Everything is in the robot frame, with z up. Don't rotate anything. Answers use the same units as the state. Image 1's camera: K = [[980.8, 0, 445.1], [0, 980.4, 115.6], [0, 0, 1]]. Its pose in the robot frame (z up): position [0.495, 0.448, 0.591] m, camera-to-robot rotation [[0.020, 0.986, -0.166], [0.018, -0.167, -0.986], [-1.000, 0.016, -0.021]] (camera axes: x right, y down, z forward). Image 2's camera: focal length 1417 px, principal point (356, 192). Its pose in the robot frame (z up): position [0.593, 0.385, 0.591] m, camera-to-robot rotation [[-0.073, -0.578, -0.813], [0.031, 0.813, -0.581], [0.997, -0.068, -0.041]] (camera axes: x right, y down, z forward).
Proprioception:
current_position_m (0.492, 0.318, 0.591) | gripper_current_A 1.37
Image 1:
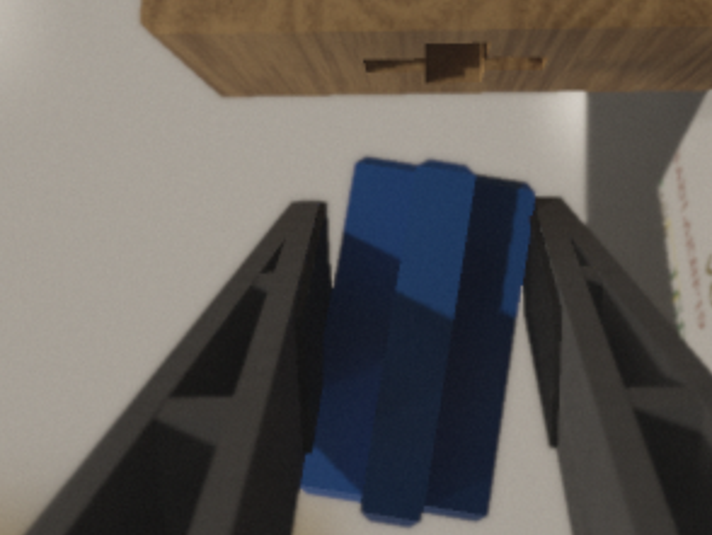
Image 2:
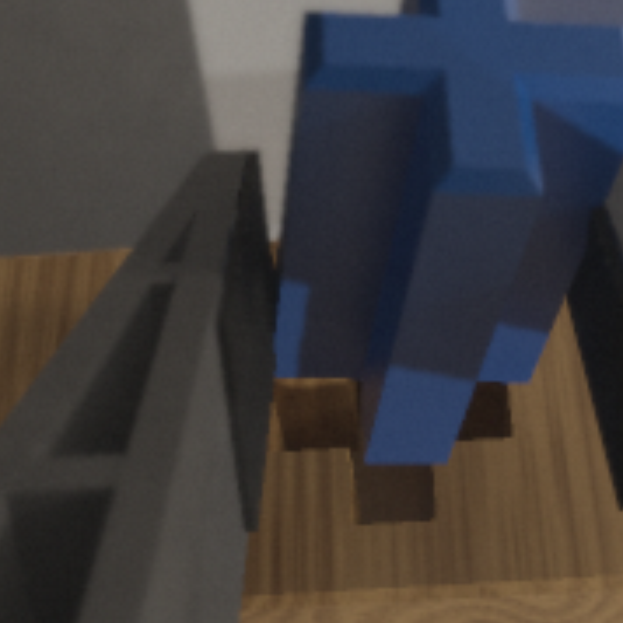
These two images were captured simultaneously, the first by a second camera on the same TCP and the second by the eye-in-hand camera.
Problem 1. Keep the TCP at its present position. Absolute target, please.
(0.492, 0.318, 0.591)
